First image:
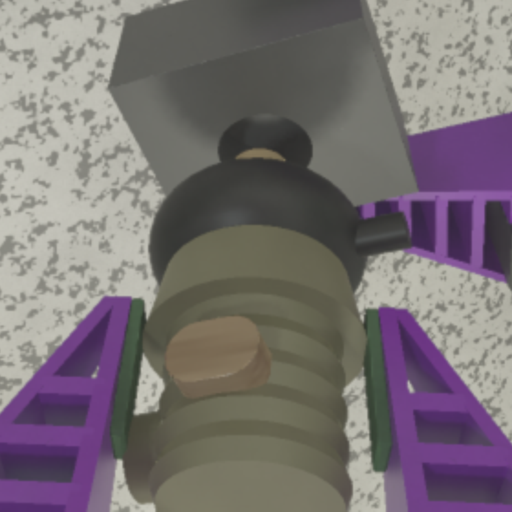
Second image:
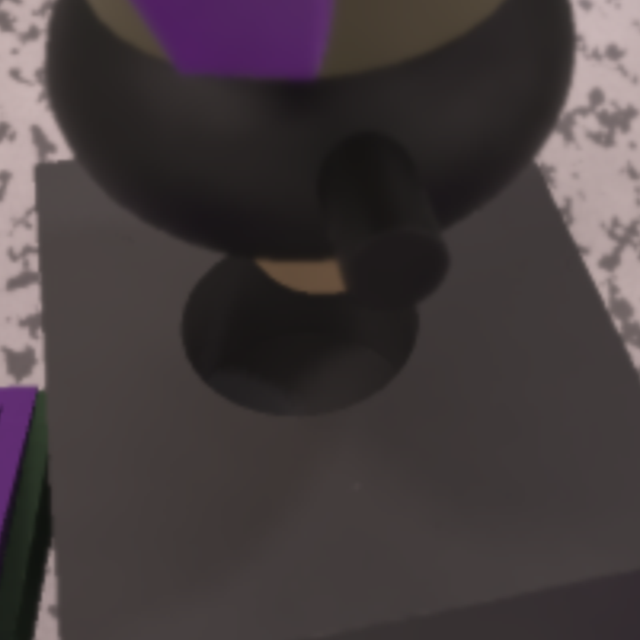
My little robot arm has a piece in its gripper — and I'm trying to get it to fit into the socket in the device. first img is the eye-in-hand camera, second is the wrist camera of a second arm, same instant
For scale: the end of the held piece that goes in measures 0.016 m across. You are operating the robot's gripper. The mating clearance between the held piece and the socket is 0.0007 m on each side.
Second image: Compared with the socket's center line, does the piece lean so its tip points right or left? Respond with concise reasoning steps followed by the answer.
Tip at (326, 242)
10 mm back along its center line: (317, 131)
If it were straight, that would be at (323, 133)
The difference has a component of 5.3 px left
At about 14.81 px/mm, that's 5.3 / 14.81 = 0.4 mm
Its rear end leans asin(0.4 / 10) = 2° that way, so its tip points right
So: Right

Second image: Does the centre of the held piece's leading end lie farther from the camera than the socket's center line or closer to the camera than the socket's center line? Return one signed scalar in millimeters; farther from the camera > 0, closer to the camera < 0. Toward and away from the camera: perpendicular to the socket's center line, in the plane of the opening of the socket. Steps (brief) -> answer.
The second image: tip at (326, 242), socket at (300, 319)
The first image: tip at (259, 169), socket at (265, 151)
Let g be the gap along the axis, d the offset away from the second image's camera, and s the offset to the right in the second image
s ≈ 2.1 mm
In the second image it looks 5.1 mm out along the axis: 0.68 g + 0.73 d - 0.01 s = 5.1
In the first image it looks -0.9 mm across the axis (right is positive): -0.99 d - 0.15 s = -0.9
Solving: g = 6.9 mm, d = 0.6 mm
So: 0.6
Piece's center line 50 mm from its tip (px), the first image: (251, 449)
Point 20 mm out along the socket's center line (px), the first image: (265, 233)
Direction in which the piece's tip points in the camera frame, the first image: [0.05, -0.60, 0.80]
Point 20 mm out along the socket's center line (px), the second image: (291, 105)
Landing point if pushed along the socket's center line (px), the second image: (328, 311)
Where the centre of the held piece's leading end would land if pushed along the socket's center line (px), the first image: (260, 143)

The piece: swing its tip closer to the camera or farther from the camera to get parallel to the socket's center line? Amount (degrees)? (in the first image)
Farther, 2 degrees

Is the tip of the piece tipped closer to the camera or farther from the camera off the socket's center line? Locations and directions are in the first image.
Closer
